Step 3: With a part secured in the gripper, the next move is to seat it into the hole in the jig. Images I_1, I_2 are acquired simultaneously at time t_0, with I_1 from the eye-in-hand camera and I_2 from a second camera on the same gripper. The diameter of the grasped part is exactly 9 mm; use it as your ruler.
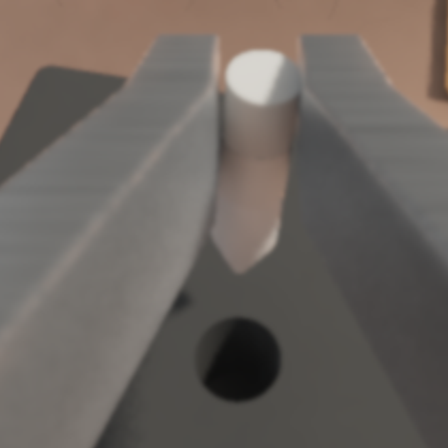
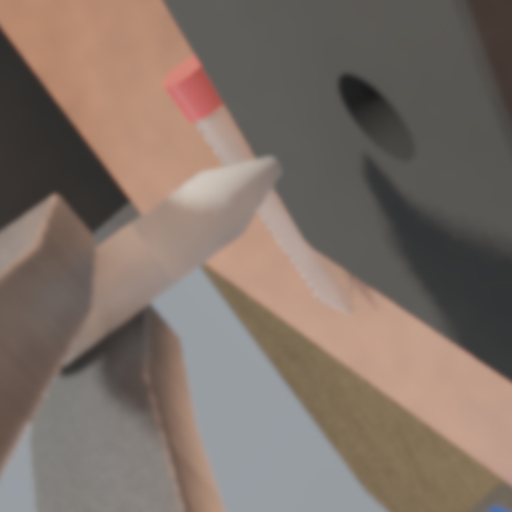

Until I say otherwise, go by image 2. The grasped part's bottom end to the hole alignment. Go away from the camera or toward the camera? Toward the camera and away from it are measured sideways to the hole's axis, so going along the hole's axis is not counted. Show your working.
Image 2: tip at (276, 163), hole at (375, 118)
Image 1: tip at (239, 266), hole at (238, 358)
Let g be the gap along the axis, d the offset away from image 2's camera, and s the offset downward in image 2
s ≈ -3.5 mm
In image 2 it looks 12.0 mm out along the axis: 0.94 g + 0.34 d + 0.01 s = 12.0
In image 1 it looks 12.0 mm out along the axis: 0.45 g + 0.8 d - 0.39 s = 12.0
Solving: g = 10.0 mm, d = 7.6 mm
Answer: toward
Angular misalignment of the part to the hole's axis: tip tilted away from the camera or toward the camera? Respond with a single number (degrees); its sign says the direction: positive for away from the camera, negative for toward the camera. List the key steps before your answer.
If it were straight, the part would be seen about 76° from end-on
It's seen about 77° from end-on
Its back end leans 77 - 76 = 1° away from the camera, so its tip points toward the camera
Answer: -1
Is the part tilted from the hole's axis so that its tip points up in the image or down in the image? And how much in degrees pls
4 degrees down
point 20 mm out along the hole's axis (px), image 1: (240, 280)
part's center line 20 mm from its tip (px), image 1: (251, 174)
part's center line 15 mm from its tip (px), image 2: (175, 237)
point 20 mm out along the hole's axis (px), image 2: (241, 233)
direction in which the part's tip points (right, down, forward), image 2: [0.81, -0.59, 0.01]
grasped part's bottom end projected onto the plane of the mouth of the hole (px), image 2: (339, 109)
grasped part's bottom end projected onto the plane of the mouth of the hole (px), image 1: (238, 304)
